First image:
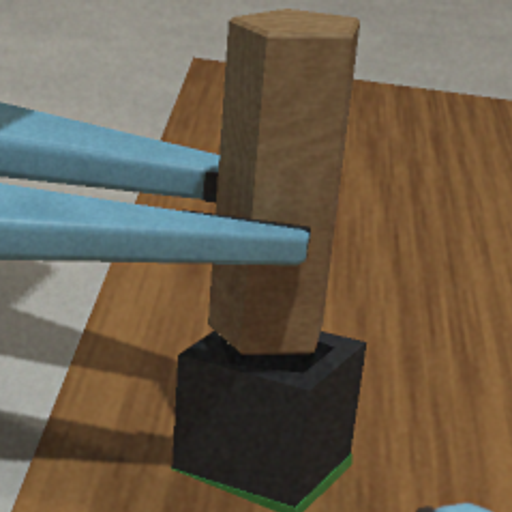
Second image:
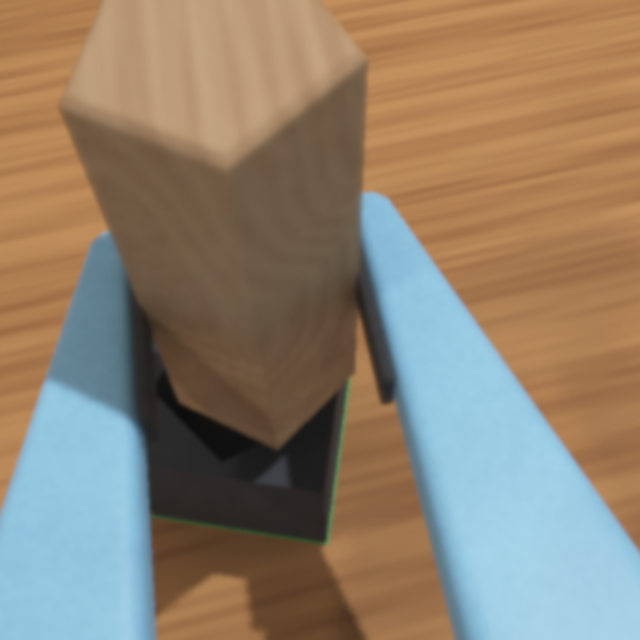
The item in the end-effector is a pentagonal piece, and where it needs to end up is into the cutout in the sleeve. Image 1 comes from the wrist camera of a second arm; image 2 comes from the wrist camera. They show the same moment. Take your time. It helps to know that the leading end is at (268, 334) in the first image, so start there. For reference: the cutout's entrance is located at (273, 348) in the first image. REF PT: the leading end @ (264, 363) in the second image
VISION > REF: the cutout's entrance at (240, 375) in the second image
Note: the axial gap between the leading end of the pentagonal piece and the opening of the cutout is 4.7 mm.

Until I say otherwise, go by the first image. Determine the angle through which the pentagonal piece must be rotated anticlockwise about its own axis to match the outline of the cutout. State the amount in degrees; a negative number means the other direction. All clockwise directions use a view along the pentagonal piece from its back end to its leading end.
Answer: -18
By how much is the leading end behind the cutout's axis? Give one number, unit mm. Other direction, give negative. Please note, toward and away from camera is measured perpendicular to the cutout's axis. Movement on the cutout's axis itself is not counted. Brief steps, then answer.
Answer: The first image: leading end at (268, 334), cutout at (273, 348)
The second image: leading end at (264, 363), cutout at (240, 375)
Let g be the gap along the axis, d the offset away from the first image's camera, and s the offset to the right in the first image
s ≈ -1.4 mm
In the first image it looks 2.8 mm out along the axis: 0.92 g + 0.39 d = 2.8
In the second image it looks 3.8 mm across the axis (right is positive): -1.0 d - 0.01 s = 3.8
Solving: g = 4.6 mm, d = -3.8 mm
So: -3.8
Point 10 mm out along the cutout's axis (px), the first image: (278, 304)
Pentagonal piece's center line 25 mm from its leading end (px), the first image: (279, 218)
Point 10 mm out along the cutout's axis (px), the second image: (233, 345)
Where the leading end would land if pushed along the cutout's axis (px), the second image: (266, 377)
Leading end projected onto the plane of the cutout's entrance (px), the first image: (266, 354)
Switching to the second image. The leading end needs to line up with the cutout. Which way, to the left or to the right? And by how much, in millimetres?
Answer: Left, 3.8 mm
